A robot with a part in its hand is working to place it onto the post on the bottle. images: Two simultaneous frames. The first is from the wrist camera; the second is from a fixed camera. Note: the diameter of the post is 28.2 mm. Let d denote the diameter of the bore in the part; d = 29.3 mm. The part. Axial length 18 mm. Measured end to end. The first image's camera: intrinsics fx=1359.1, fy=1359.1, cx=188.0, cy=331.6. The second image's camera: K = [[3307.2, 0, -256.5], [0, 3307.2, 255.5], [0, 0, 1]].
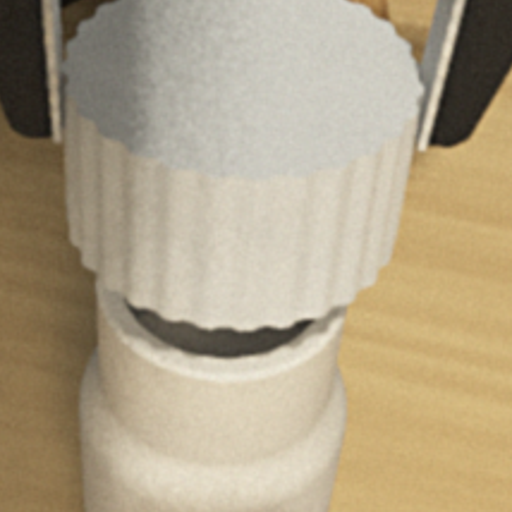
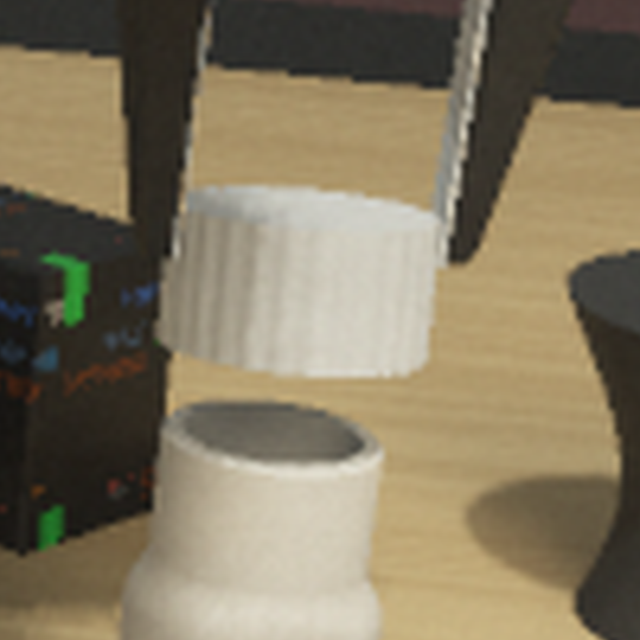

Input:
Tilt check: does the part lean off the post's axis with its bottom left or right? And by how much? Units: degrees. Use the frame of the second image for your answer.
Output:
right, 2°
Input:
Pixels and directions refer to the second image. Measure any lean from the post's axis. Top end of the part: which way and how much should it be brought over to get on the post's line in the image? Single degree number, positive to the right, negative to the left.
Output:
2°
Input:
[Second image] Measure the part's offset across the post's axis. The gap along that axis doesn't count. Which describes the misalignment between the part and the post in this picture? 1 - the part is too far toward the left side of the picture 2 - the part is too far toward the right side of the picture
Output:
2
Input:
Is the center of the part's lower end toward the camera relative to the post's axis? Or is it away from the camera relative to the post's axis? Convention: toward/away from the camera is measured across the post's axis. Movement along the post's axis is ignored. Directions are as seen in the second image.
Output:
toward
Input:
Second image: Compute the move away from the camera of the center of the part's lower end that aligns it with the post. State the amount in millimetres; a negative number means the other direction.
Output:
2.1
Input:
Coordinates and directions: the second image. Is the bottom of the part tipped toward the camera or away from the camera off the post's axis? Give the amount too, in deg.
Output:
toward, 6°
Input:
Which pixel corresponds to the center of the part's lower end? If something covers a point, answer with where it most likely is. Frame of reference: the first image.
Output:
(231, 214)
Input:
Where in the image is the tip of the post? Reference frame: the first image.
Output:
(223, 276)
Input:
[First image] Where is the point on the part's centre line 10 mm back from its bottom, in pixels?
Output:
(237, 135)
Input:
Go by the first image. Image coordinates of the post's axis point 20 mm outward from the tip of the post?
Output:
(233, 144)
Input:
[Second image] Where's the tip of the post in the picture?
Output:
(272, 433)
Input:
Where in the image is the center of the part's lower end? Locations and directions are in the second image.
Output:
(291, 348)
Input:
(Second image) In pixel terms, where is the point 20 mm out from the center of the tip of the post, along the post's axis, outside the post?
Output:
(291, 284)
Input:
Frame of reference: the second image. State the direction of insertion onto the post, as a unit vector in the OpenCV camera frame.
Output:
[-0.07, 0.96, 0.28]
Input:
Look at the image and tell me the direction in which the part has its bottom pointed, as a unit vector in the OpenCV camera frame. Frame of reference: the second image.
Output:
[-0.06, 0.98, 0.18]
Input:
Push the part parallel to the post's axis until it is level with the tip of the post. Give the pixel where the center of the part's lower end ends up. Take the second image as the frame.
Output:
(279, 440)
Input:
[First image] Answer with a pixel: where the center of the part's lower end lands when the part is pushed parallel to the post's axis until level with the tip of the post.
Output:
(225, 292)
